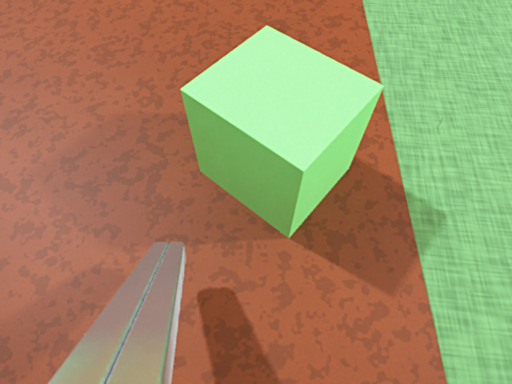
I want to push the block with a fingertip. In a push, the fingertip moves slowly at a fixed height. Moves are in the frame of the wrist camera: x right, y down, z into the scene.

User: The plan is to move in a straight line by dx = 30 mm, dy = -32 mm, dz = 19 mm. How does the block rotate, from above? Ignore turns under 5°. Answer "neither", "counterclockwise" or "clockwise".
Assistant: neither

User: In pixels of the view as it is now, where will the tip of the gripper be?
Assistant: (265, 155)

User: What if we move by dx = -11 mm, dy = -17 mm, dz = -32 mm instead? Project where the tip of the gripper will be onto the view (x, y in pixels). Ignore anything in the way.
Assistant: (84, 195)

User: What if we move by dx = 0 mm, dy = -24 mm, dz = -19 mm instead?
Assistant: (153, 167)
